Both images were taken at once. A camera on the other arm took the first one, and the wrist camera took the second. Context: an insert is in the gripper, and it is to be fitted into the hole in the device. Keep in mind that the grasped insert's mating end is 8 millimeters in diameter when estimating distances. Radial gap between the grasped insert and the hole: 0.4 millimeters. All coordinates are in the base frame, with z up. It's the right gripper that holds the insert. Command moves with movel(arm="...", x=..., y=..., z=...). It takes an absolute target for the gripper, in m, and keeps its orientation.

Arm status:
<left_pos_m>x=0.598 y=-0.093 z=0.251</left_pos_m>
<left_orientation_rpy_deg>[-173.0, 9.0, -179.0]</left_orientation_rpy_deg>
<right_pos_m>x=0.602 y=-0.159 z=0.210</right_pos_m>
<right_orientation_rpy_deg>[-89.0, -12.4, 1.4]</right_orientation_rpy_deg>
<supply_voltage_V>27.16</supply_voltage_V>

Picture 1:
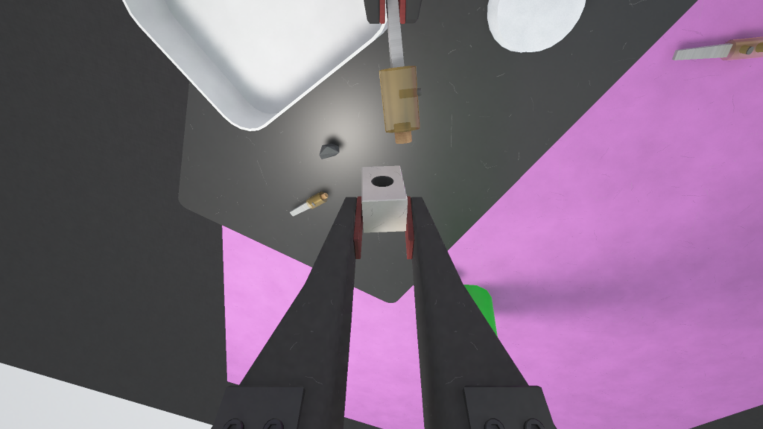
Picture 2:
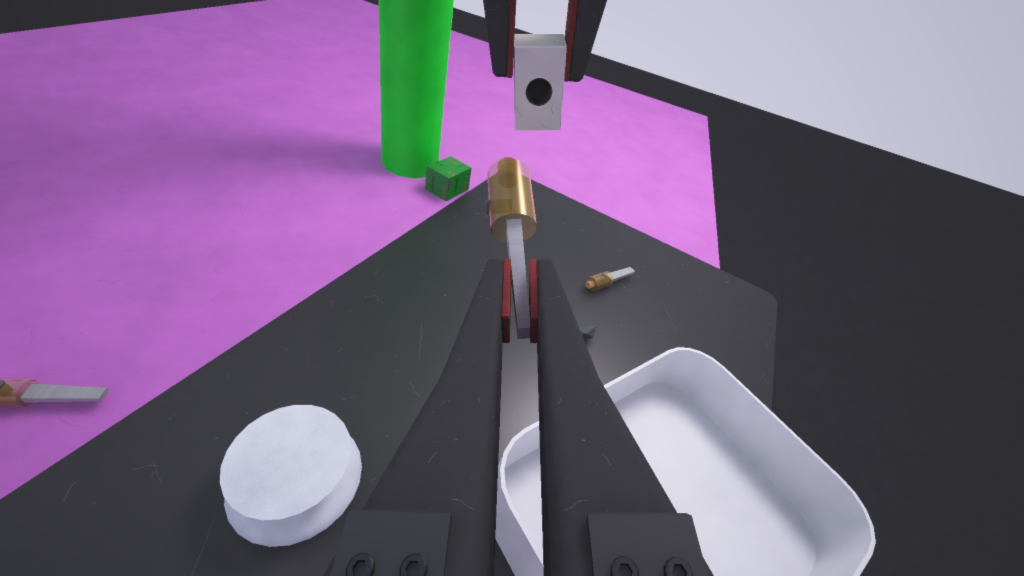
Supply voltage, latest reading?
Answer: 27.16 V
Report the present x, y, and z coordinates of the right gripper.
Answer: x=0.602 y=-0.159 z=0.210
